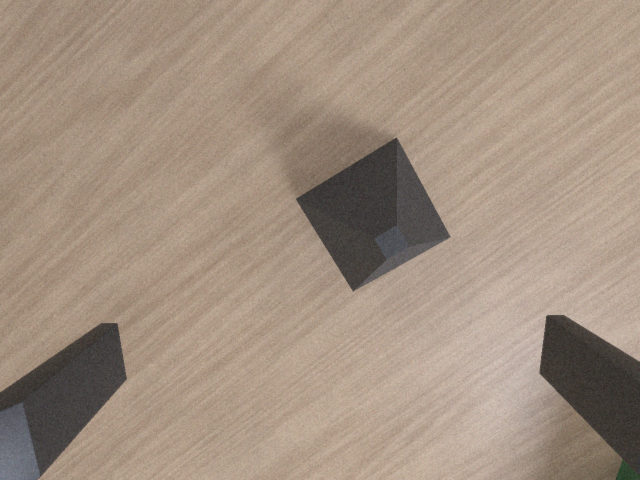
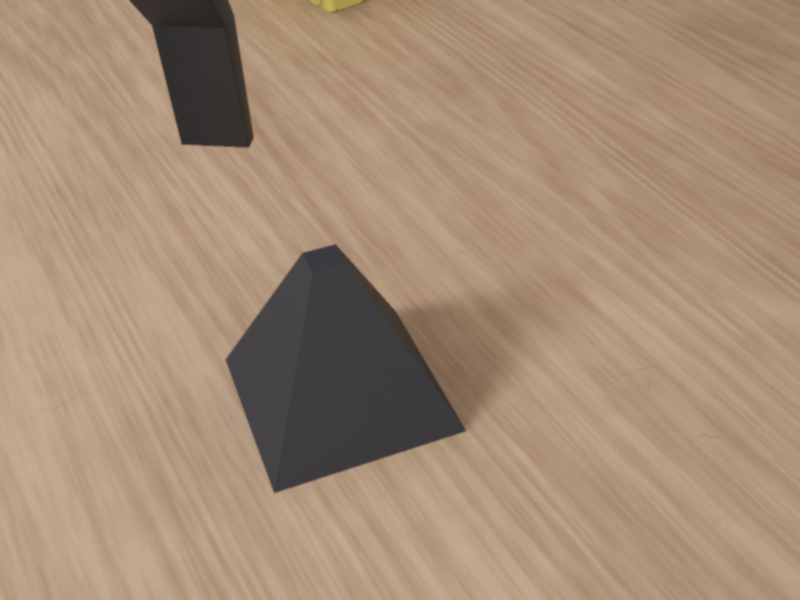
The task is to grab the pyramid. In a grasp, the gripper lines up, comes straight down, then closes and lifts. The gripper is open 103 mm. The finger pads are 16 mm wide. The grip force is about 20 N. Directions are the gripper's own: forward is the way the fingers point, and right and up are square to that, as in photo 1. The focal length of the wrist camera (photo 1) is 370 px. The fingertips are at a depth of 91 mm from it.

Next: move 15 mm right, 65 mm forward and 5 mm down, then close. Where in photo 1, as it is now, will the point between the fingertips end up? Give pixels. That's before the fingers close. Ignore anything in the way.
[363, 279]

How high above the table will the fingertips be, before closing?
44 mm

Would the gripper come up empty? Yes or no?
Yes

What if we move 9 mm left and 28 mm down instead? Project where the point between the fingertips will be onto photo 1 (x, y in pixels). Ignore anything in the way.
[298, 446]

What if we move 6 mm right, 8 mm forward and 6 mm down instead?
[352, 352]

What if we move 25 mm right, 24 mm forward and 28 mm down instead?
[408, 386]
